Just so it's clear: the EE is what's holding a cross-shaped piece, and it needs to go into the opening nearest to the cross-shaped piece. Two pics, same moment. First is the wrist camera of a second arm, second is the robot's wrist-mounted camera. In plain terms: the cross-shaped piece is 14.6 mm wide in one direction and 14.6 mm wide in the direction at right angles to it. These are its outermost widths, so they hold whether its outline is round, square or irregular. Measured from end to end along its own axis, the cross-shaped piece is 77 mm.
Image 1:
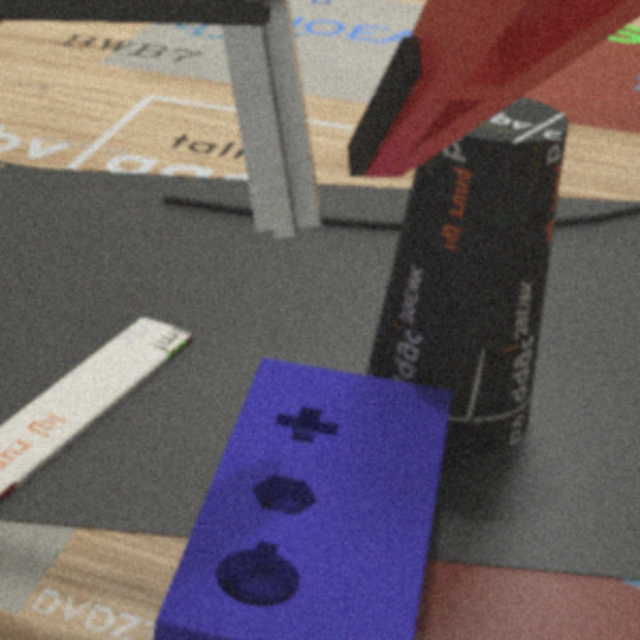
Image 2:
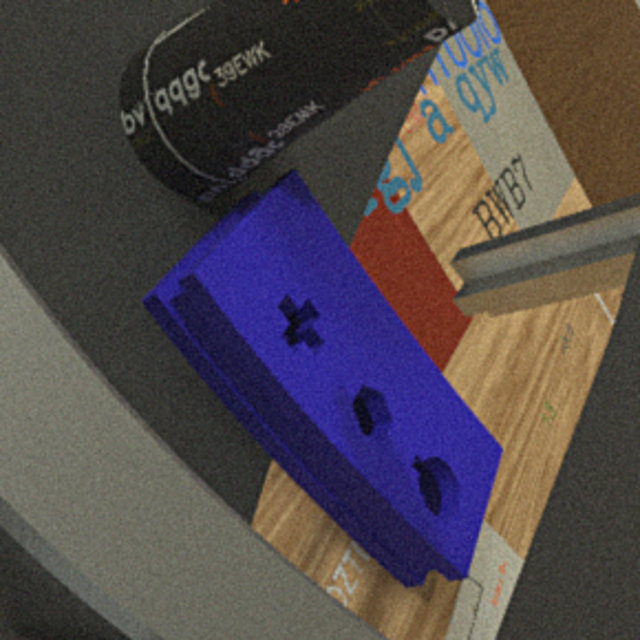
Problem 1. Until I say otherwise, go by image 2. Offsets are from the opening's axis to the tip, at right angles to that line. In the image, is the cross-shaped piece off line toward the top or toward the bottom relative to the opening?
Toward the bottom
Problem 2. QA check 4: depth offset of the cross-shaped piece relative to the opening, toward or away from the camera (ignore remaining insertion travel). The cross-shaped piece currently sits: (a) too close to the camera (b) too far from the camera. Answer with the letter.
a
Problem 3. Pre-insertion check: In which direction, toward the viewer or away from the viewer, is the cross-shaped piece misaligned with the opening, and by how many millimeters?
Toward the viewer, 7.3 mm
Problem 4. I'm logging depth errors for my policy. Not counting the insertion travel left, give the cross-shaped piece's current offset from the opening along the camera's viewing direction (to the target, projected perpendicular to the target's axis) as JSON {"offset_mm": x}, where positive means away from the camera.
{"offset_mm": -7.3}
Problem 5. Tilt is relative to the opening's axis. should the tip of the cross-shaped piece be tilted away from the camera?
no
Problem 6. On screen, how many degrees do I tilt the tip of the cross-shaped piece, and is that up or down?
4°, down
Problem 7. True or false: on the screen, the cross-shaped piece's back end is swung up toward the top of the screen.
False
